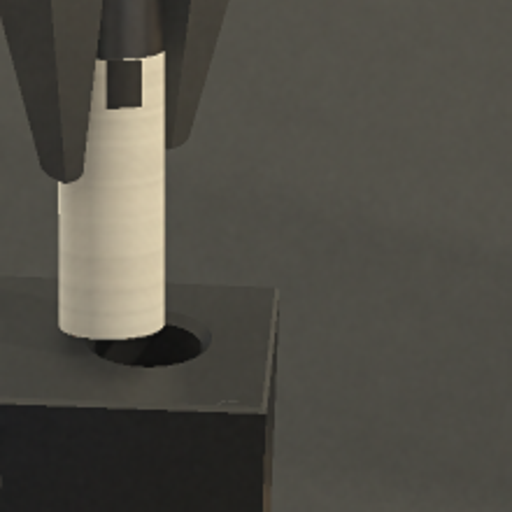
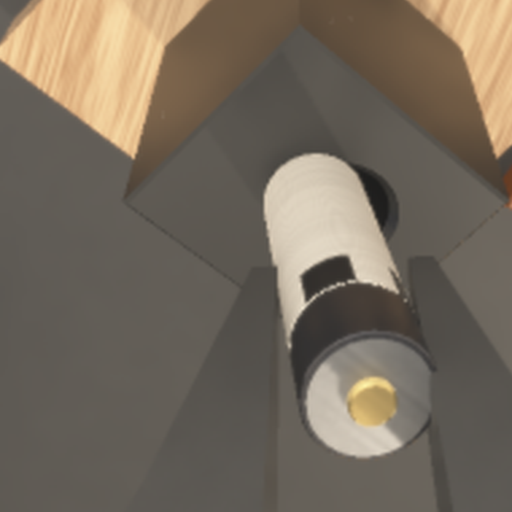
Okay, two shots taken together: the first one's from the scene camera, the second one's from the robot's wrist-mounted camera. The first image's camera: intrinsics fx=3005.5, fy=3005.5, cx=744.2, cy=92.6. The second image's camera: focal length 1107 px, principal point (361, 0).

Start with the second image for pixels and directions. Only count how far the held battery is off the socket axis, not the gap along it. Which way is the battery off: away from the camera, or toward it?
toward

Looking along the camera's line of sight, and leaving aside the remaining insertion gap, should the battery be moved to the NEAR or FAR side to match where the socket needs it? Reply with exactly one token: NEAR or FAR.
FAR

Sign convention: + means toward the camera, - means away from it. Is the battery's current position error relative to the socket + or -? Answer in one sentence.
The error is +.

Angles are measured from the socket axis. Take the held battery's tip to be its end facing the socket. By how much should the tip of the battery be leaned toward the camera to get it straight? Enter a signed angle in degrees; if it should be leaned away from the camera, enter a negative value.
9°

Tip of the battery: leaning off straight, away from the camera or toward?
Away

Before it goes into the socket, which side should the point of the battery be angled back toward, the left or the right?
It should be angled back toward the right.

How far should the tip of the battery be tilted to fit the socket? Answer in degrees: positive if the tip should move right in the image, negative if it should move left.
+6°

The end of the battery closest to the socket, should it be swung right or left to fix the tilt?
It should be swung right.

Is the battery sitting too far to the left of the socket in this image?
Yes

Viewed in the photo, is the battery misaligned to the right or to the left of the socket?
Left
